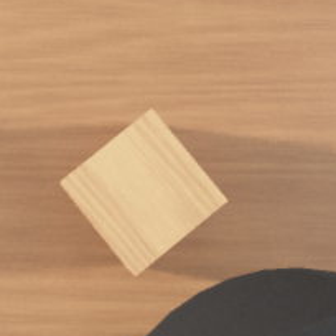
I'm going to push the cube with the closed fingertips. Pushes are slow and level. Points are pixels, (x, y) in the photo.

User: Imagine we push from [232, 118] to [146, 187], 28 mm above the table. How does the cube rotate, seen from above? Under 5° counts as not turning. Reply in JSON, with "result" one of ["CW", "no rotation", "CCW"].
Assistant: {"result": "no rotation"}
